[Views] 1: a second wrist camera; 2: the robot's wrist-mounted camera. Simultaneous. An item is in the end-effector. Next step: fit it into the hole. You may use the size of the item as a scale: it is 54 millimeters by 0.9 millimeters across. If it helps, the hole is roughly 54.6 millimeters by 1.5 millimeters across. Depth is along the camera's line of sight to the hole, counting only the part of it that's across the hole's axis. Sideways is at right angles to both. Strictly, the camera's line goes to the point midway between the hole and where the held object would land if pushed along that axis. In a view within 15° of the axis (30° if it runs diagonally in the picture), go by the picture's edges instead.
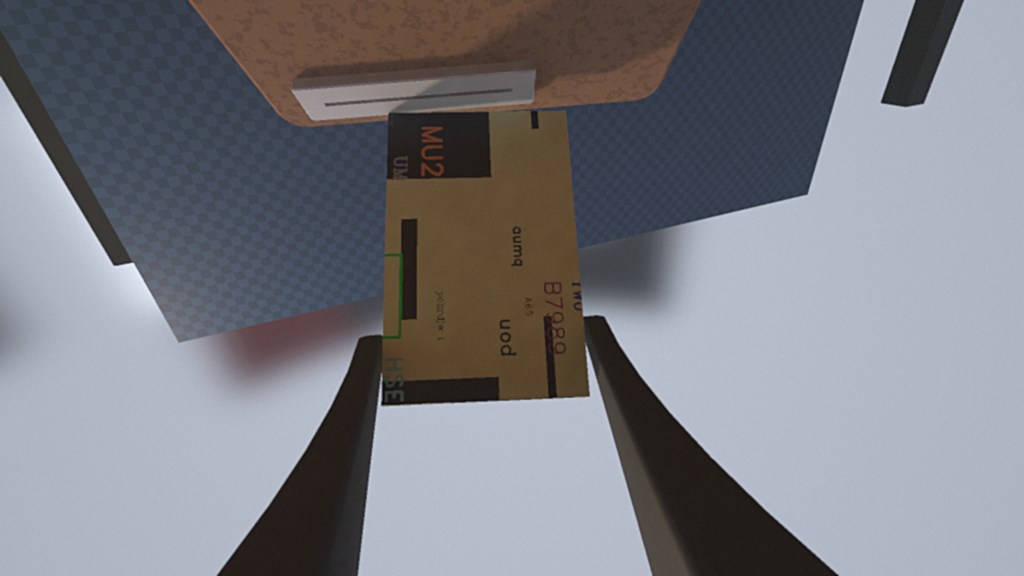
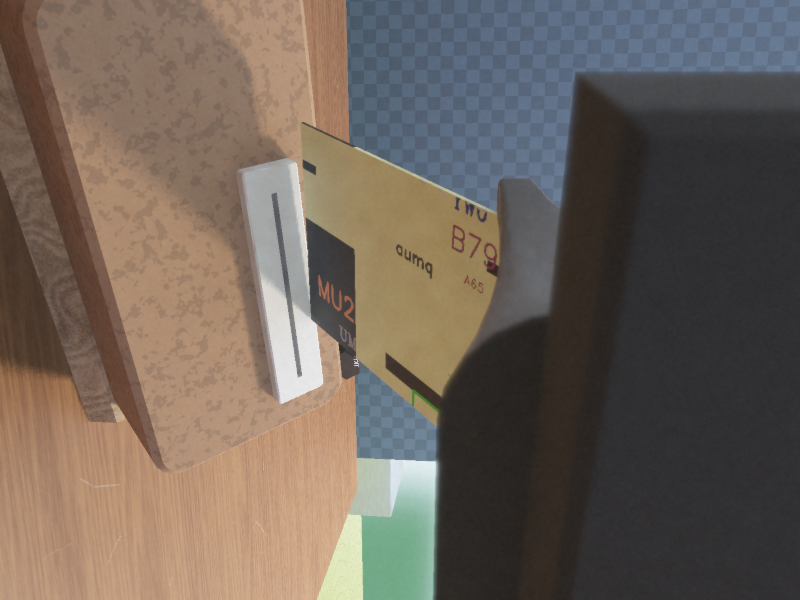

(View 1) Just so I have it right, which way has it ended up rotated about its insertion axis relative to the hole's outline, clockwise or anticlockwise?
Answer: Clockwise

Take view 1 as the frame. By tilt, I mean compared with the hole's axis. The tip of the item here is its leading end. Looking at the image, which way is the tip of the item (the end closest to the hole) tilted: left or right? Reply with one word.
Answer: right

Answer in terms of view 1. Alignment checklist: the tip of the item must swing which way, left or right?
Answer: left

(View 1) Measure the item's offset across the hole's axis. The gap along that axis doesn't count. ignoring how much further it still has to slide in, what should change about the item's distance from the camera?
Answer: make it closer

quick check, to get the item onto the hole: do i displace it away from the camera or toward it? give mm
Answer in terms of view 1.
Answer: toward the camera, 6 mm

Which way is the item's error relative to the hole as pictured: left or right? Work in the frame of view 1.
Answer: Right

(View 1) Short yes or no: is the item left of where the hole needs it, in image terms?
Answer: No

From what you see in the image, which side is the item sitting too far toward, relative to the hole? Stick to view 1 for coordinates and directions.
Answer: The right
